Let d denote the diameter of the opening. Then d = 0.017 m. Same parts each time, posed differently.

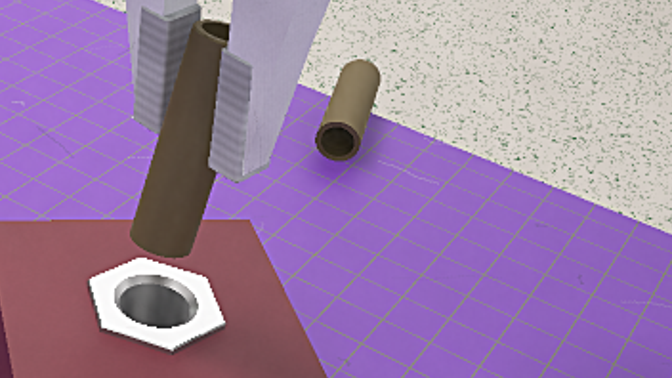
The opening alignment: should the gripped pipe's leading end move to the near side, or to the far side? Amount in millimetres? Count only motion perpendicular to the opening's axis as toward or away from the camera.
1.5 mm to the far side
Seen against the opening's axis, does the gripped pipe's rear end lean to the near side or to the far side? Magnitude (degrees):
7° to the far side
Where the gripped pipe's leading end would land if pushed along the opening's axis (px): (149, 302)

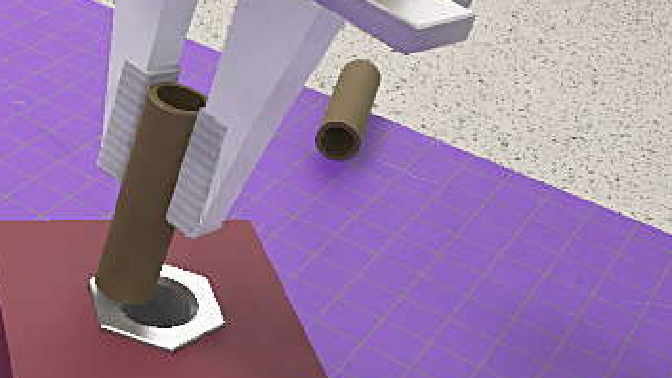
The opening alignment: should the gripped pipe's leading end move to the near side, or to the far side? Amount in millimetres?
2.3 mm to the near side
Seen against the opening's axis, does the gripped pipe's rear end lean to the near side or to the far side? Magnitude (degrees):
2° to the far side
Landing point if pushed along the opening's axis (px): (124, 288)

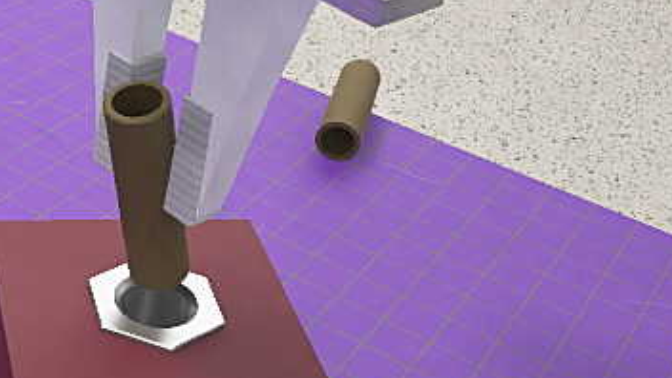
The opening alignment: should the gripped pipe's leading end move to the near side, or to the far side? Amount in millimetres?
6.2 mm to the near side
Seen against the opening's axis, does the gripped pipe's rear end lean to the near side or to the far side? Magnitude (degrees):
12° to the near side
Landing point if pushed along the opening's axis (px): (156, 284)

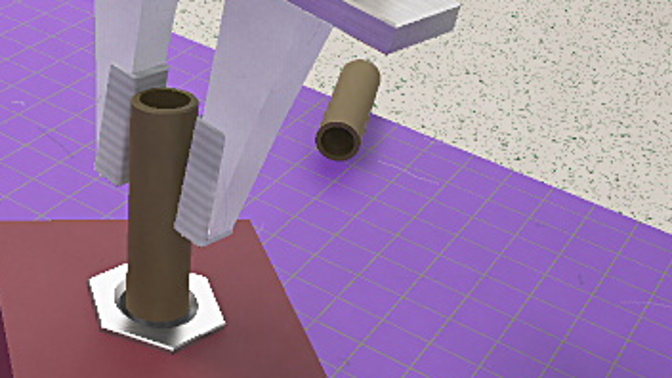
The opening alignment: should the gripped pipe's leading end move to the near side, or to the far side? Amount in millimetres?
4.7 mm to the far side
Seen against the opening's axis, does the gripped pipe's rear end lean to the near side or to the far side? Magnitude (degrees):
6° to the far side
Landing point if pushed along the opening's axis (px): (155, 312)

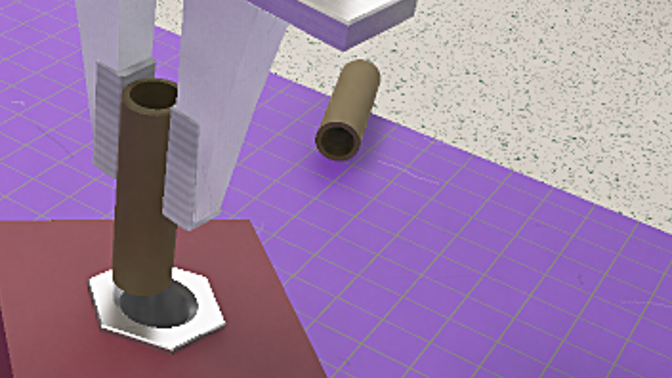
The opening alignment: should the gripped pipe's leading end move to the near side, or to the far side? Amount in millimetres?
5.1 mm to the near side
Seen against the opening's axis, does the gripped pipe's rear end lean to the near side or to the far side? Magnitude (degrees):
5° to the near side
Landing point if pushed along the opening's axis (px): (140, 283)

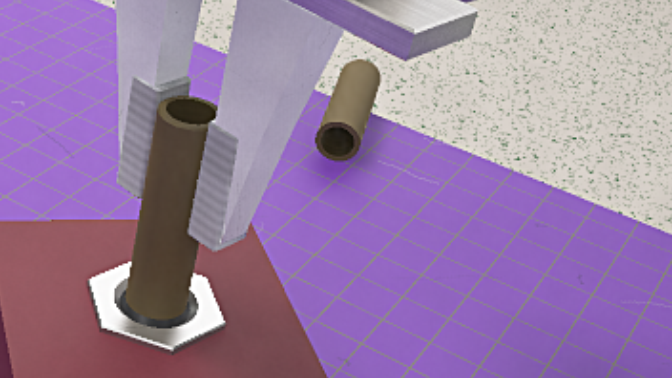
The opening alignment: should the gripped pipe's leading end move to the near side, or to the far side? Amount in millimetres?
0.0 mm
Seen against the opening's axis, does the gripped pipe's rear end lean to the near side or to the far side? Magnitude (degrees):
0°
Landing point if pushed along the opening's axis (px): (155, 300)

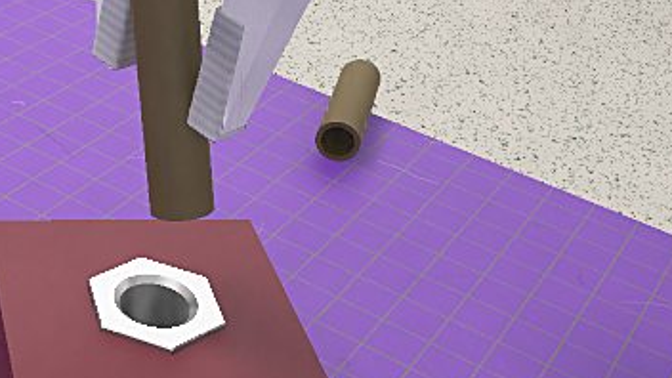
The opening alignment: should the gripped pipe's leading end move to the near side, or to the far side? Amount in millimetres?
3.2 mm to the near side
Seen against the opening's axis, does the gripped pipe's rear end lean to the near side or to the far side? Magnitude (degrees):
14° to the far side
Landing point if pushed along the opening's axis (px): (166, 293)
